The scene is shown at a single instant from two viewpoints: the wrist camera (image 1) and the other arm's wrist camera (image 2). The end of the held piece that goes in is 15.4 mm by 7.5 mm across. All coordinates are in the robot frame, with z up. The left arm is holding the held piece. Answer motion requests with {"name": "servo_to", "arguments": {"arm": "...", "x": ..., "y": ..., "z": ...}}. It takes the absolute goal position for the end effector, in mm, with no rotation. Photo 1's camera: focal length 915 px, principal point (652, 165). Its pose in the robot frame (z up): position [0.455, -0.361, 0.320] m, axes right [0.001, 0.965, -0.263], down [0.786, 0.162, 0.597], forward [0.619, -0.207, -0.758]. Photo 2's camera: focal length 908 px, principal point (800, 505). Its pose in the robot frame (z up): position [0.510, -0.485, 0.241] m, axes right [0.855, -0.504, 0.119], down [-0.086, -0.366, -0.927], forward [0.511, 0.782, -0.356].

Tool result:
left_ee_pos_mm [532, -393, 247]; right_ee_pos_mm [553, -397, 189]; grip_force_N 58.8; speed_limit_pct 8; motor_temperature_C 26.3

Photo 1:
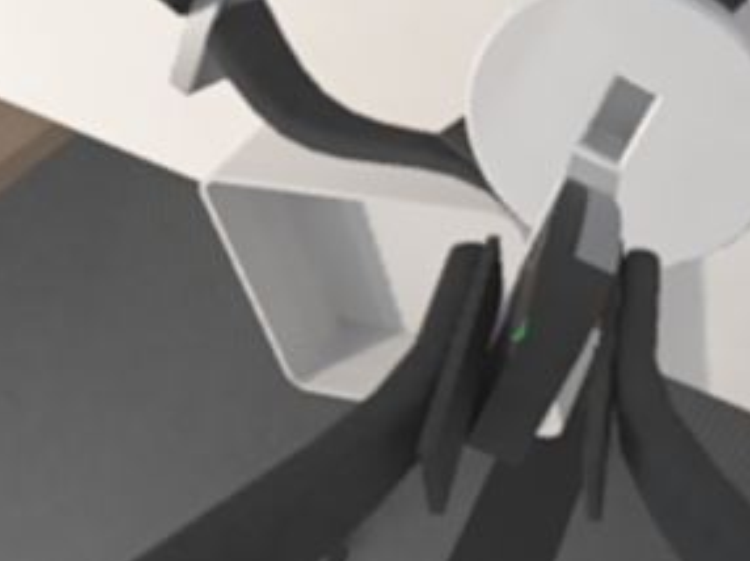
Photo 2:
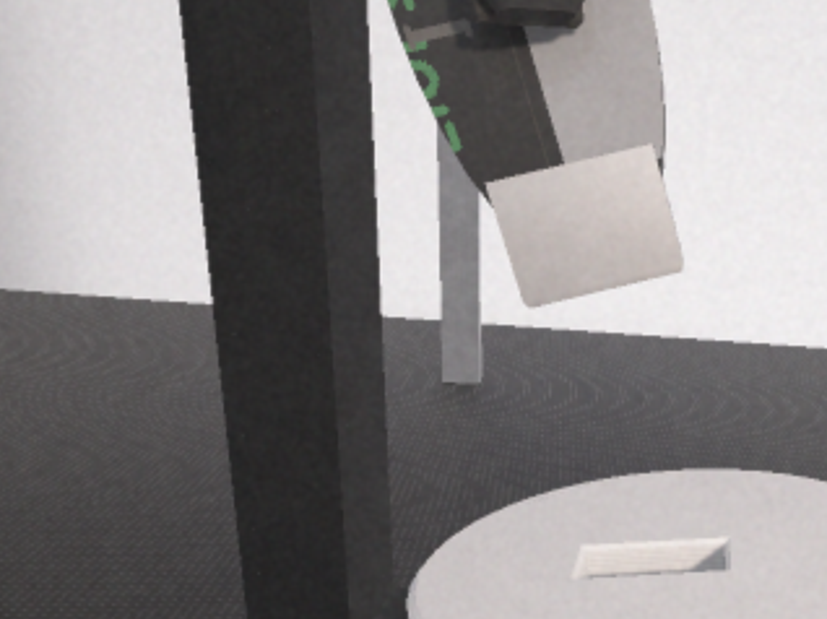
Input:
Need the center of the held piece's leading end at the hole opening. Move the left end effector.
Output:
{"name": "servo_to", "arguments": {"arm": "left", "x": 538, "y": -395, "z": 218}}
